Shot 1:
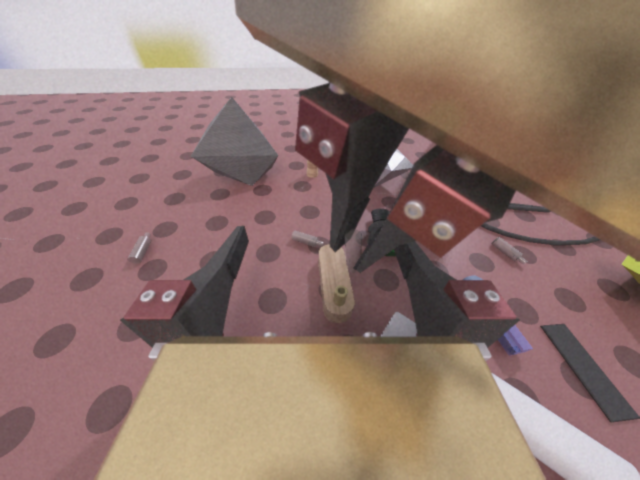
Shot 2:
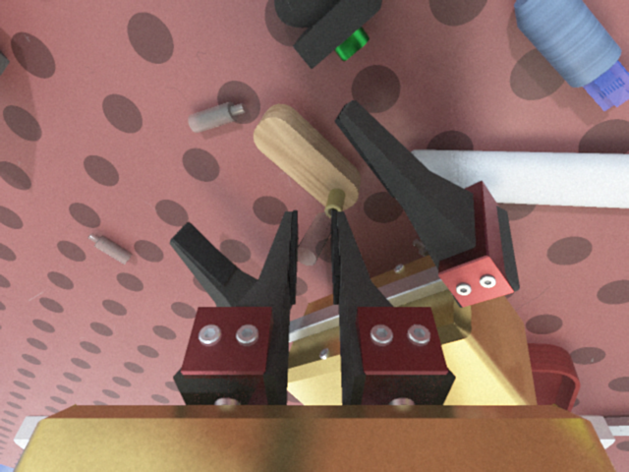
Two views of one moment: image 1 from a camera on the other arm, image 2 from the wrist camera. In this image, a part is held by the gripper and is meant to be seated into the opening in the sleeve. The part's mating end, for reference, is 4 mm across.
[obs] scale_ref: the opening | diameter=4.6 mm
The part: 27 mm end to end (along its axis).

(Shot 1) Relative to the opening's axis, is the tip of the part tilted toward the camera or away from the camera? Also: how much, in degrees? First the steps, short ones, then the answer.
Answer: Tip at (353, 270)
20 mm back along its center line: (353, 245)
If it were straight, that would be at (359, 248)
The difference has a component of 2.3 px away from the camera
At about 1.48 px/mm, that's 2.3 / 1.48 = 1.6 mm
Its back end leans asin(1.6 / 20) = 5° that way, so its tip points toward the camera
Answer: Toward, 5°

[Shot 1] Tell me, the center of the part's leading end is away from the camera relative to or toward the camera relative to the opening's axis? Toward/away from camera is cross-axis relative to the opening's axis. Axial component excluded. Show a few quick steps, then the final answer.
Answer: Shot 1: tip at (353, 270), opening at (341, 290)
Shot 2: tip at (330, 212), opening at (333, 212)
Let g be the gap along the axis, d the offset away from shot 1's camera, and s the offset to the right in shot 1
s ≈ 3.8 mm
In shot 1 it looks 12.7 mm out along the axis: 0.49 g + 0.87 d - 0.02 s = 12.7
In shot 2 it looks 0.4 mm out along the axis: 0.63 g - 0.65 d - 0.43 s = 0.4
Solving: g = 11.6 mm, d = 8.1 mm
Answer: Away

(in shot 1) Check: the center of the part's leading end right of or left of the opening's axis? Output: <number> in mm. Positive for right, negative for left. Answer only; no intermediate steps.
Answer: 3.8

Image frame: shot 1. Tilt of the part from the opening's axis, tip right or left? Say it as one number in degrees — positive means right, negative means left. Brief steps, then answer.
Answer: Tip at (353, 270)
20 mm back along its center line: (353, 245)
If it were straight, that would be at (359, 248)
The difference has a component of 6.7 px left
At about 1.99 px/mm, that's 6.7 / 1.99 = 3.4 mm
Its back end leans asin(3.4 / 20) = 10° that way, so its tip points right
Answer: 10

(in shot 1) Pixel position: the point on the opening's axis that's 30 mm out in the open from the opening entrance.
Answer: (348, 260)

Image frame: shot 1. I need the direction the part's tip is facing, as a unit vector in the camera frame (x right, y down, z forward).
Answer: [0.10, 0.74, 0.66]

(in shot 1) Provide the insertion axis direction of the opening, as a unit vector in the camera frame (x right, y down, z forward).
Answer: [-0.04, 0.66, 0.75]

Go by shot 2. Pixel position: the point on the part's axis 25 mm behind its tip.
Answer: (307, 253)

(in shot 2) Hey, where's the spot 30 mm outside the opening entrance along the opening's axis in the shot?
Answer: (322, 260)

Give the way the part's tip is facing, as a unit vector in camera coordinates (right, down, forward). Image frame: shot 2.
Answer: [0.35, -0.63, 0.70]

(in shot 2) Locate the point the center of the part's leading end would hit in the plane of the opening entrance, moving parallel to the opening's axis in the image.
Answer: (333, 195)

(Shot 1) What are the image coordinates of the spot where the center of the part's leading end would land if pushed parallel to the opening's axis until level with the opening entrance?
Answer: (350, 281)
